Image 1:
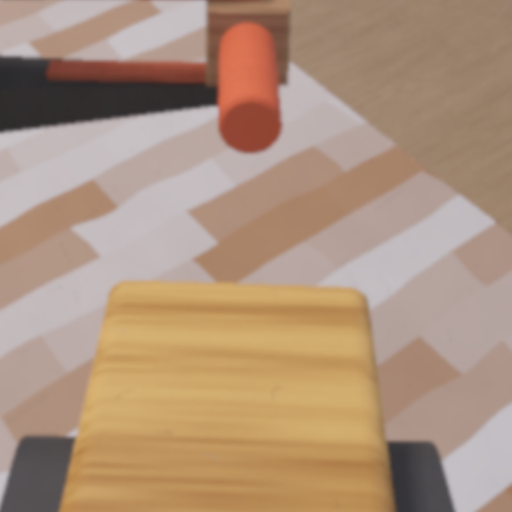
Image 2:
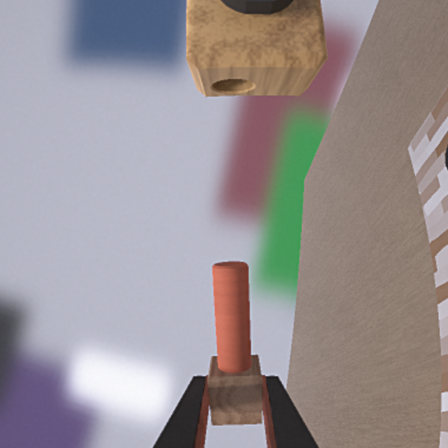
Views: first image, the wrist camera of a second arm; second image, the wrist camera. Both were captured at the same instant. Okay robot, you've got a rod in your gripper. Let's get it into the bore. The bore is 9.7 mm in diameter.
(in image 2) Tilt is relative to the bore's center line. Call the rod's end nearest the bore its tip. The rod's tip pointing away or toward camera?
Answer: away
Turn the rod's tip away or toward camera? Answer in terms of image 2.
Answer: toward
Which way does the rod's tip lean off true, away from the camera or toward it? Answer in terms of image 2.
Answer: Away
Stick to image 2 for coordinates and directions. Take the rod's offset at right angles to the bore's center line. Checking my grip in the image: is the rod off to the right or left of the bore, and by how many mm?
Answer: Left, 2.0 mm
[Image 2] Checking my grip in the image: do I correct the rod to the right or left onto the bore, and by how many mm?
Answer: Right, 2.0 mm
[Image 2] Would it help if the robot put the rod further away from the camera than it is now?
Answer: Yes
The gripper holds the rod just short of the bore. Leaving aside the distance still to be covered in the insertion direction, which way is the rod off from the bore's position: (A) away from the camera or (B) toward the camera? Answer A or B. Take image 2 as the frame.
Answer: B
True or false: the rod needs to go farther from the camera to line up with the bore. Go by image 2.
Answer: True
